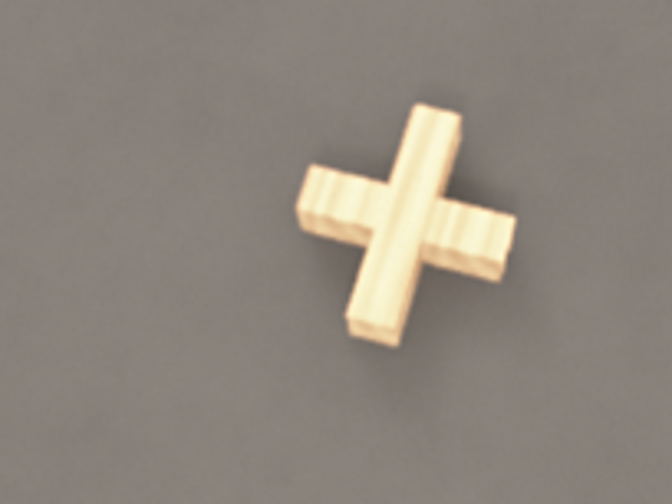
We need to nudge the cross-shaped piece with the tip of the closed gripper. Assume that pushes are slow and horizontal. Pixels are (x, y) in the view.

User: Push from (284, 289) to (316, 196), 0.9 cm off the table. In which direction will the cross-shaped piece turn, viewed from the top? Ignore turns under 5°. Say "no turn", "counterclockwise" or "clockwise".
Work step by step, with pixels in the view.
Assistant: In the view, it goes mostly up.
The center of mass is at (406, 224).
The push's line passes left of the center of mass.
Pushing up, left of the center of mass, turns it clockwise.
Answer: clockwise
